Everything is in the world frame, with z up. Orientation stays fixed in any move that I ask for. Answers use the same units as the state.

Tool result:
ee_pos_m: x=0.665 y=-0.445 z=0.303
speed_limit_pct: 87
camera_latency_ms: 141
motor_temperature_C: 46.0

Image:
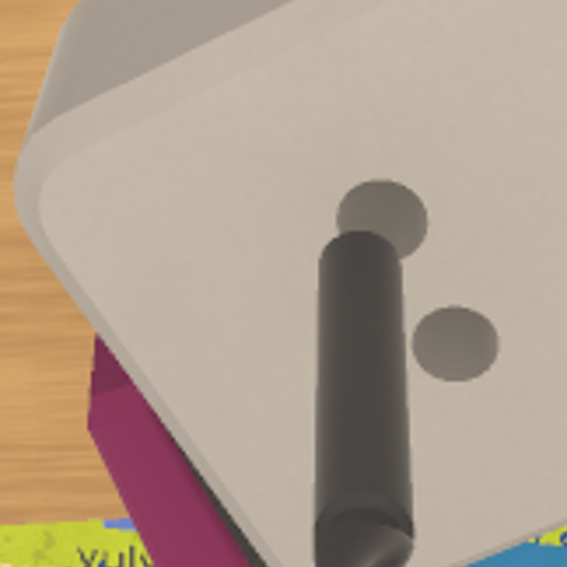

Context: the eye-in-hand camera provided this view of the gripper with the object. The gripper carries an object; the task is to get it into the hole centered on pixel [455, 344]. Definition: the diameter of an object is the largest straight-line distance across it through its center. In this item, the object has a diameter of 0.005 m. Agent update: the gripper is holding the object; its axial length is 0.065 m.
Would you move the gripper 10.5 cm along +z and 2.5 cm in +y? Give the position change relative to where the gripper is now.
x=0.000 y=0.025 z=0.105
